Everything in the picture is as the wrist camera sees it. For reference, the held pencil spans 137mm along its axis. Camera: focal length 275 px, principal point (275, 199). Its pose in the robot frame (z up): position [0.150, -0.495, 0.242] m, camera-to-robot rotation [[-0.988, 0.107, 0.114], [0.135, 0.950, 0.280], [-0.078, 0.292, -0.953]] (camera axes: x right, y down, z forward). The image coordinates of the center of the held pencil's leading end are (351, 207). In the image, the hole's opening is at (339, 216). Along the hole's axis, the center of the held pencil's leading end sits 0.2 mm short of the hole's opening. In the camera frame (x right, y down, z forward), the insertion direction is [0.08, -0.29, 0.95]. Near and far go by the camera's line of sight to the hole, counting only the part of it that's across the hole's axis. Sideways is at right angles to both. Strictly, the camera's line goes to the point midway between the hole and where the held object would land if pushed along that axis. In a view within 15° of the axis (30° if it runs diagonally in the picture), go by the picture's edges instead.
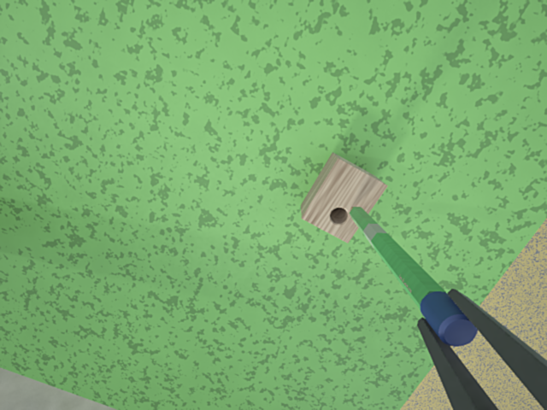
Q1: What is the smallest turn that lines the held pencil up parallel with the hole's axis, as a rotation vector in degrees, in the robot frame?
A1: [-3, 2, 0]

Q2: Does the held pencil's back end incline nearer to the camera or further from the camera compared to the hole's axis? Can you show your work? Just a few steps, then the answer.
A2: Leading end at (351, 207)
50 mm back along its center line: (370, 229)
If it were straight, that would be at (367, 234)
The difference has a component of 2.9 px nearer to the camera
At about 1.54 px/mm, that's 2.9 / 1.54 = 1.9 mm
Its back end leans asin(1.9 / 50) = 2° that way, so its leading end points further from the camera
Answer: nearer

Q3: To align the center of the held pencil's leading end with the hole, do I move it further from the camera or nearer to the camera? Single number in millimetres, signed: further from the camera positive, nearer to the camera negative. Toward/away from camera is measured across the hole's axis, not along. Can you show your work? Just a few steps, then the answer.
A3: Leading end at (351, 207), hole at (339, 216)
Gap along the axis ≈ 0.2 mm
Pushed straight in, it lands at (351, 207)
Its miss has a component of 2.5 px nearer to the camera
Scale that way ≈ 1.21 px/mm
Offset = 2.5 / 1.21 = 2.1 mm
Answer: +2.1

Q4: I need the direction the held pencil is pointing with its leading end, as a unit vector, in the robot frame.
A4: [0.04, 0.06, -1.00]

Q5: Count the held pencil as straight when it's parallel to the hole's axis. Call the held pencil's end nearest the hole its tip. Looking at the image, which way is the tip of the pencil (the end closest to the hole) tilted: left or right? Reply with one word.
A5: left

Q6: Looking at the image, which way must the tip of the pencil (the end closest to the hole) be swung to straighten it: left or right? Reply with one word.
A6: right

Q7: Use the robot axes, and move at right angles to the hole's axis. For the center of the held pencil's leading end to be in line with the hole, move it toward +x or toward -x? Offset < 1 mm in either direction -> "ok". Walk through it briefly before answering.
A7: Move to the right ≈ -11.6 mm, along [-0.94, -0.35, 0.00]
Move further from the camera ≈ 2.1 mm, along [-0.35, 0.94, 0.00]
x: -11.6 × -0.94 + 2.1 × -0.35 = 10.2 mm
Answer: +x
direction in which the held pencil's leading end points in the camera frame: [0.04, -0.23, 0.97]
